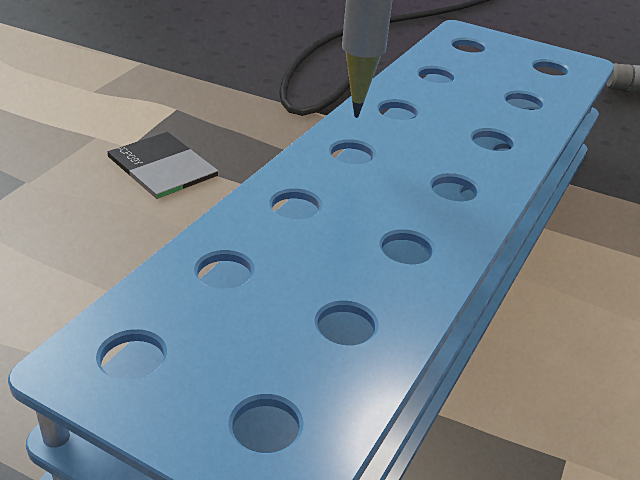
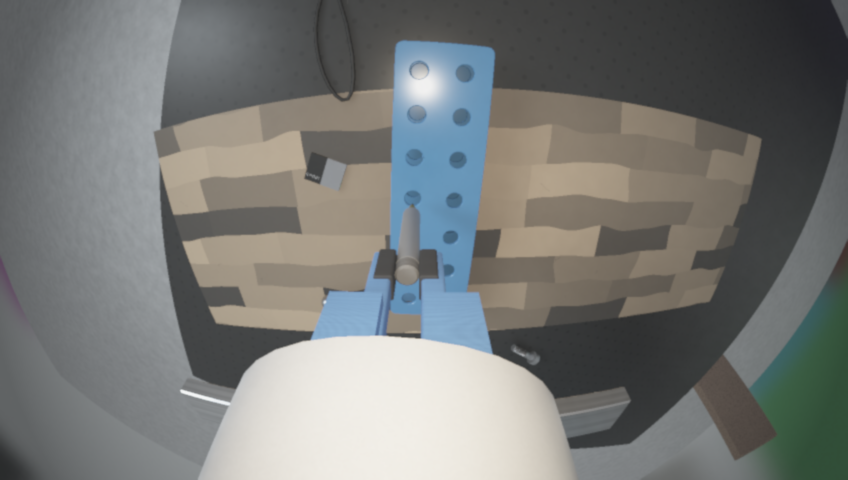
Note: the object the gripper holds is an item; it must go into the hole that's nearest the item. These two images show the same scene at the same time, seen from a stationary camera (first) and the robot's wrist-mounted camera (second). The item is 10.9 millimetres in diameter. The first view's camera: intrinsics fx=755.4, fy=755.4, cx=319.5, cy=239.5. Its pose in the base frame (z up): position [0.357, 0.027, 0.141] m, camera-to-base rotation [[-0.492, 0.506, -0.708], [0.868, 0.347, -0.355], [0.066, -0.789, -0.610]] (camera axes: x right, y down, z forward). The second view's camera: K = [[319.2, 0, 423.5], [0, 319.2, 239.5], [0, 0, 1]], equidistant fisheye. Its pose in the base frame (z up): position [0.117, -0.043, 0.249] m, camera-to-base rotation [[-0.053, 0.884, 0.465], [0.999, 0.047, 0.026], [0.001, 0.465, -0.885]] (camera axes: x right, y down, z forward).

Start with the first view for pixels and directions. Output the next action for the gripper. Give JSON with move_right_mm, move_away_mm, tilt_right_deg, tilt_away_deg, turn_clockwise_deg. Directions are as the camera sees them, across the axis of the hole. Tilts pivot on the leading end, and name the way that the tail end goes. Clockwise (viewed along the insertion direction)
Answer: {"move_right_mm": 0.0, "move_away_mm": 0.0, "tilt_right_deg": 0, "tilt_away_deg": 0, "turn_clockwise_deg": 0}
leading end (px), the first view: [356, 116]
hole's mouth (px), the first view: [352, 151]
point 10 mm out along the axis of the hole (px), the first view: [356, 118]
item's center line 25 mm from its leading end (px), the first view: [366, 24]
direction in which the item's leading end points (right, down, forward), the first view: [-0.07, 0.79, 0.61]
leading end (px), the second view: [412, 204]
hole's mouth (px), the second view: [412, 198]
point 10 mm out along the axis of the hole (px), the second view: [412, 203]
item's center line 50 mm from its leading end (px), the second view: [409, 238]
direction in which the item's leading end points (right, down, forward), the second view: [0.00, -0.47, 0.88]
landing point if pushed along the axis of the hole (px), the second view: [413, 198]
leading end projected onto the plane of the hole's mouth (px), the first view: [352, 151]
